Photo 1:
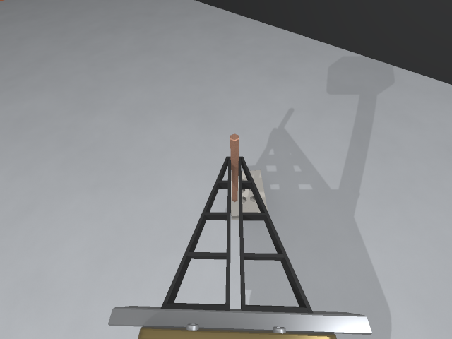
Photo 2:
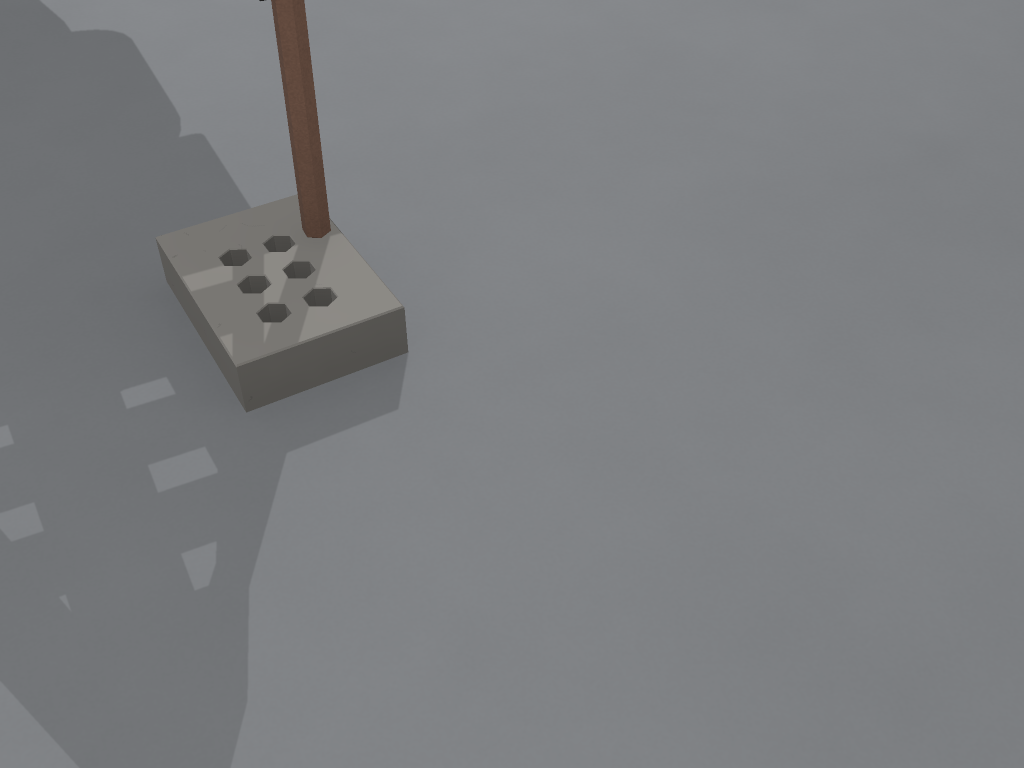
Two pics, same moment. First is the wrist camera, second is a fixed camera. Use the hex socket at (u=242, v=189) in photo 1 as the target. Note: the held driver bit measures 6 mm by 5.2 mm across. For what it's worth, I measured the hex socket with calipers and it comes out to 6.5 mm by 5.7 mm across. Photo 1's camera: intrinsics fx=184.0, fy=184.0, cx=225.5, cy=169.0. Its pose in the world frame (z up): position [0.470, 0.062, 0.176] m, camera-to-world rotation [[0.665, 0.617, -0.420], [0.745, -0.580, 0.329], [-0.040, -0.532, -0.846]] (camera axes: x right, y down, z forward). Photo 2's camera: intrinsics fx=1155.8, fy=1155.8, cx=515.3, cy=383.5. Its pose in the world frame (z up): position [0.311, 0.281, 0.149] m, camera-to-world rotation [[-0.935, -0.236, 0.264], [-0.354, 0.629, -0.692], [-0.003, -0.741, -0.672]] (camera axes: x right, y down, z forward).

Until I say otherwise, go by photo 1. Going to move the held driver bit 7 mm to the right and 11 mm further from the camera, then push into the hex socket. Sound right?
No. Tilt the held driver bit's rear end 3° nearer to the camera, pivoting on its tip. Twist it 4° anticlockwise, as seen from its rear end. Then make that move, and slide it straight in.
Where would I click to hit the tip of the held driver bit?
(234, 199)
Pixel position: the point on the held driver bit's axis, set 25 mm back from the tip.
(234, 186)
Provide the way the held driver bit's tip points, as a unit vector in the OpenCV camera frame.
[0.04, 0.57, 0.82]
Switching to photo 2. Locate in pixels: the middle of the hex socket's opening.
(299, 269)
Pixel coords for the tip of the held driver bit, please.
(316, 231)
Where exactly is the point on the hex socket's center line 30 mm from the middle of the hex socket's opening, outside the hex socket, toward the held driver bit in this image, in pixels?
(278, 135)
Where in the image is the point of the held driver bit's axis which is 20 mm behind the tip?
(306, 148)
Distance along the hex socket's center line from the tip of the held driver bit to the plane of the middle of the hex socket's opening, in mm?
0 mm
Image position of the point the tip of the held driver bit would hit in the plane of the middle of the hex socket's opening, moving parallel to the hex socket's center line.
(317, 232)
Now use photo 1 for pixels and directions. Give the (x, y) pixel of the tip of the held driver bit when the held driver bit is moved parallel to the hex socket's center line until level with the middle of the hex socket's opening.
(234, 199)
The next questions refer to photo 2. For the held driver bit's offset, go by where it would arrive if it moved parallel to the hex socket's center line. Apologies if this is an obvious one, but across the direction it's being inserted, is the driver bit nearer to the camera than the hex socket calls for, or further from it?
further
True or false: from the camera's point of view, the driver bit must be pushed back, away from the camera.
False
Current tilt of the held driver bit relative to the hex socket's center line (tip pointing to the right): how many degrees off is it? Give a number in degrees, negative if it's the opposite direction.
-1
